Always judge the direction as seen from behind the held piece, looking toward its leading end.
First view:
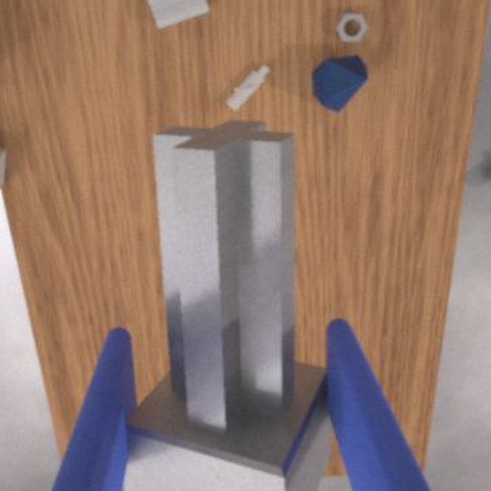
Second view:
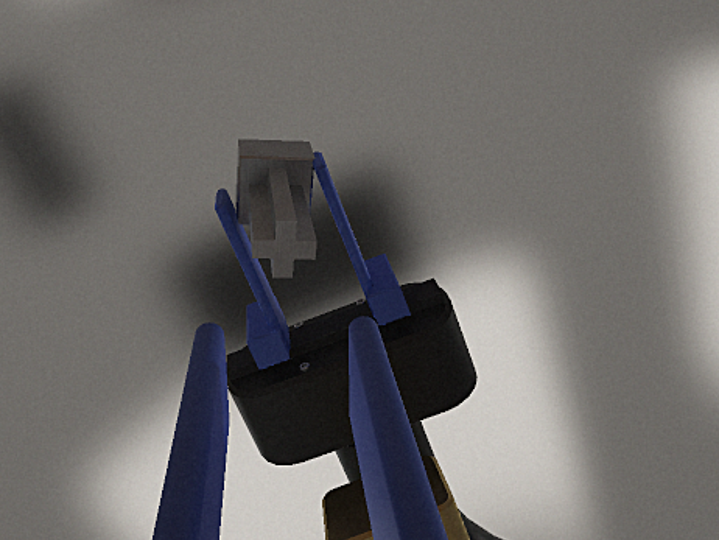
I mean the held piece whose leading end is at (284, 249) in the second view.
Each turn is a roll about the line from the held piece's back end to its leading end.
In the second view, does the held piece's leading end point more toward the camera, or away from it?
toward
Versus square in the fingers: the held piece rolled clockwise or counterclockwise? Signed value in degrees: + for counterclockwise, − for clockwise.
25
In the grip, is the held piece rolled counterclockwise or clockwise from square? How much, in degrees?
counterclockwise, 25°
